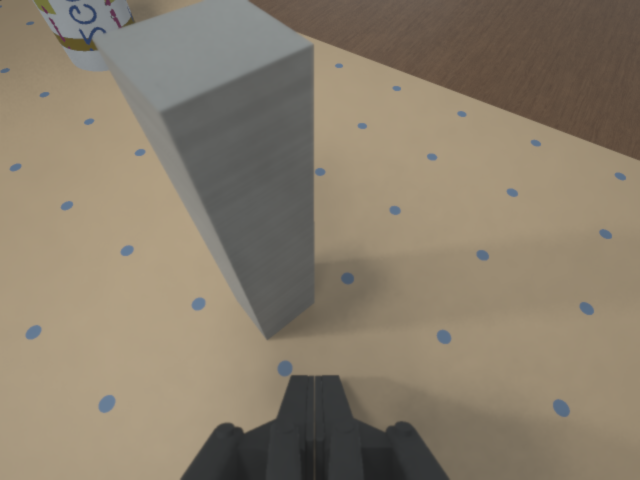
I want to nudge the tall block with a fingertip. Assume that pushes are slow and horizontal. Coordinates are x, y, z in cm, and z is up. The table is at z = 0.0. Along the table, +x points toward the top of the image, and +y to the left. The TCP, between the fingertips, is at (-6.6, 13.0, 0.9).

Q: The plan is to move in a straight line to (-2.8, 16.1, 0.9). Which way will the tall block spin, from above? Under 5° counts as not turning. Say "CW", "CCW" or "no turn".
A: CW
